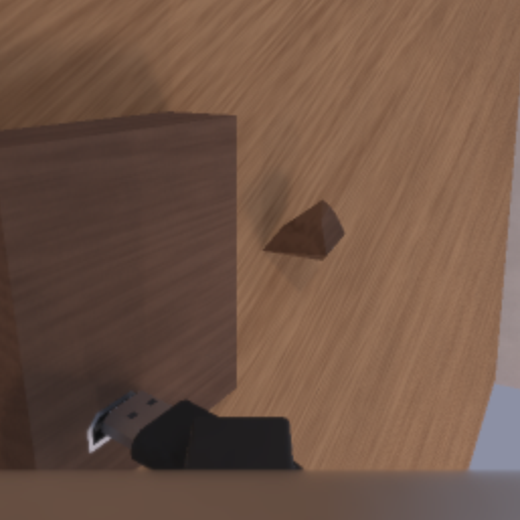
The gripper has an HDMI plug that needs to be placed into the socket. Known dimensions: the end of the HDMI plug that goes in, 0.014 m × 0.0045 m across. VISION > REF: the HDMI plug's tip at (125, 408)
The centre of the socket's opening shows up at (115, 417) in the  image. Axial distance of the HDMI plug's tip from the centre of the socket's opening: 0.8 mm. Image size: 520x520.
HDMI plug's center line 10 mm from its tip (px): (163, 429)
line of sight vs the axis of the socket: 55°
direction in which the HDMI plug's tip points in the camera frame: [-0.84, -0.40, 0.36]
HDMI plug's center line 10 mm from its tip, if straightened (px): (164, 420)
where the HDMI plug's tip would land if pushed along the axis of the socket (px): (121, 407)
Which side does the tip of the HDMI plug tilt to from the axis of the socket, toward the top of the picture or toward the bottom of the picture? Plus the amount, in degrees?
11° up
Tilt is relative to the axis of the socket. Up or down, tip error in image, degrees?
Up 11°
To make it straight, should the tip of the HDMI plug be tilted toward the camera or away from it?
The tip should be tilted 6° away from the camera.
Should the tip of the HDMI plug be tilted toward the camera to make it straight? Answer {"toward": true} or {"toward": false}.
{"toward": false}
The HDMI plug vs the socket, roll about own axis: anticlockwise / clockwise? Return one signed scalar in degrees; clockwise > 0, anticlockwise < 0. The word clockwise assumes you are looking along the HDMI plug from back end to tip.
-1
